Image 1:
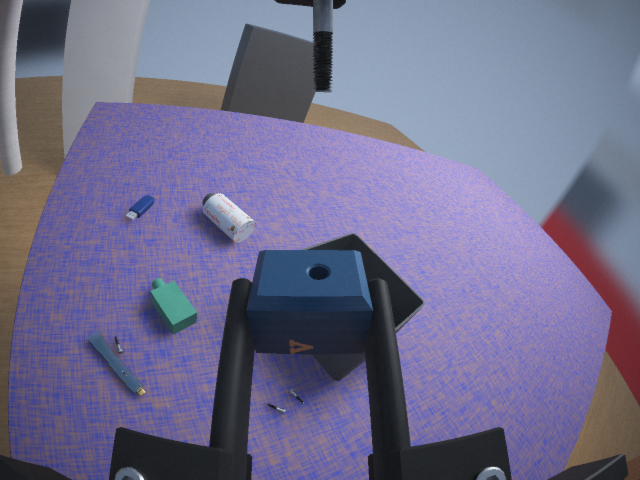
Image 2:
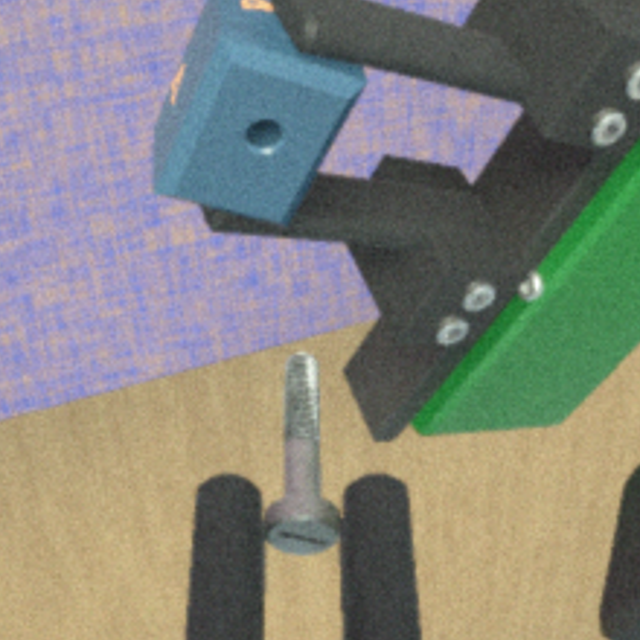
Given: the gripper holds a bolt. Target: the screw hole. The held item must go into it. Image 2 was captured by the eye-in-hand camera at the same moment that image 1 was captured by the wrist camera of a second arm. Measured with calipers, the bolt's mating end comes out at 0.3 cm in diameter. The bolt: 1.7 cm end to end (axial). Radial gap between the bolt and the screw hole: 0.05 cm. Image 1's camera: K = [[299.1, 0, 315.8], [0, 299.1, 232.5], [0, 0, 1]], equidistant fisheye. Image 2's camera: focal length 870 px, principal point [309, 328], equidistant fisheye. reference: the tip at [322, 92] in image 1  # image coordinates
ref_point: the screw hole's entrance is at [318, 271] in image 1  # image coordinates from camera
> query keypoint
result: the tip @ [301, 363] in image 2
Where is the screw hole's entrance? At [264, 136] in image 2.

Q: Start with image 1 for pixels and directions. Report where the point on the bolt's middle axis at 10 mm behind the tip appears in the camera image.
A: [322, 27]
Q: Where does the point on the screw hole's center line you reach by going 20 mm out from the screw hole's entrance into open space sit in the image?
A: [321, 176]
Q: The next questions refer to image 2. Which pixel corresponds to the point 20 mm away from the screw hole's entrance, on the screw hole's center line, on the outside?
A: [283, 255]
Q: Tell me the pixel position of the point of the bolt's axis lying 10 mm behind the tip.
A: [302, 457]
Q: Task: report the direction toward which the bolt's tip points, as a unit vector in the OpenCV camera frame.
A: [-0.01, -0.71, 0.70]
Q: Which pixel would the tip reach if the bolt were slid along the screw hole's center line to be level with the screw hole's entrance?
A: [264, 137]
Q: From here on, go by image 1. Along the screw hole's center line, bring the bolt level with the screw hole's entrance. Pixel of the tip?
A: [318, 271]
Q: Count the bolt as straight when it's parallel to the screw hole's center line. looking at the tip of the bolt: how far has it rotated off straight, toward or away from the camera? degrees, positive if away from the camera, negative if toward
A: -7°
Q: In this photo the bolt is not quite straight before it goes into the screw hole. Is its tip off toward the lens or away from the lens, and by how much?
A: Toward the lens, 7°
